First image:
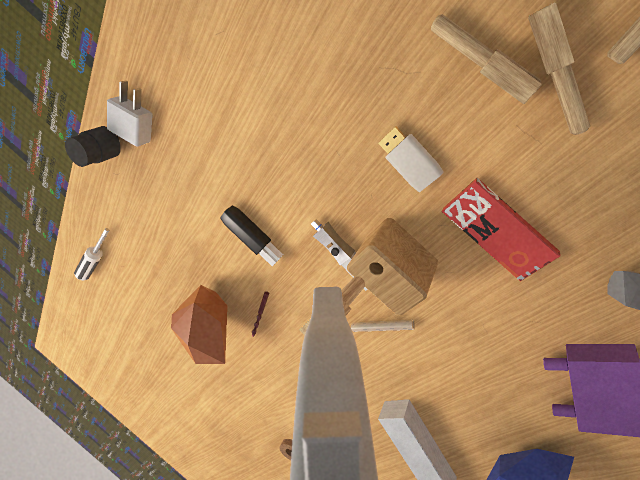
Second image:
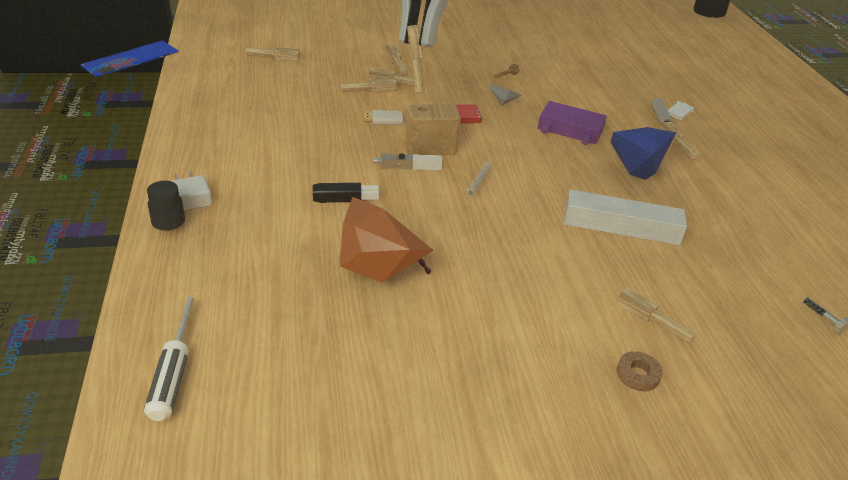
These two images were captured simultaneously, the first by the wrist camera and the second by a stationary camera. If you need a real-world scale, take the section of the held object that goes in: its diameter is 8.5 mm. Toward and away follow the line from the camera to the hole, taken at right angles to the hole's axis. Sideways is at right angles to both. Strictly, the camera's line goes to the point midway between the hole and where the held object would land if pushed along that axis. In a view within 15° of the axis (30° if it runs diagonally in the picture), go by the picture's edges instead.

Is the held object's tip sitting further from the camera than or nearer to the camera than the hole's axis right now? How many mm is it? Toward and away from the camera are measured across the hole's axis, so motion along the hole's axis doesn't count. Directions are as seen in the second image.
2.8 mm nearer
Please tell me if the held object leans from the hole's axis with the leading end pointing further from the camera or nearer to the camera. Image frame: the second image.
Nearer
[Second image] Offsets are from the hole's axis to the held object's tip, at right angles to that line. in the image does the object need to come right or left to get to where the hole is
right
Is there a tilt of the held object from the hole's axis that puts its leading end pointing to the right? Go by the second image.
Yes
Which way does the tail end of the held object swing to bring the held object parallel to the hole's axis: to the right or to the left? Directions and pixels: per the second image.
Right
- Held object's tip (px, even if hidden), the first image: [358, 282]
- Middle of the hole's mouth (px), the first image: [376, 268]
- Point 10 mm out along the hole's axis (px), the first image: [371, 277]
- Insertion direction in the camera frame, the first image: [0.41, -0.48, 0.77]
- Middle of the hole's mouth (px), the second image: [422, 109]
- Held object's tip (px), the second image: [419, 92]
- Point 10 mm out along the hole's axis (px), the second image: [423, 99]
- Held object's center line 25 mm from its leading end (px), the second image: [417, 65]
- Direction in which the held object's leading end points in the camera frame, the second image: [0.08, 0.85, 0.53]
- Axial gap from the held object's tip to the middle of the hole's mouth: 18.6 mm
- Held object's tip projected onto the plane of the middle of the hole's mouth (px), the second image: [418, 110]
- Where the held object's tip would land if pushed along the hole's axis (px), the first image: [369, 265]
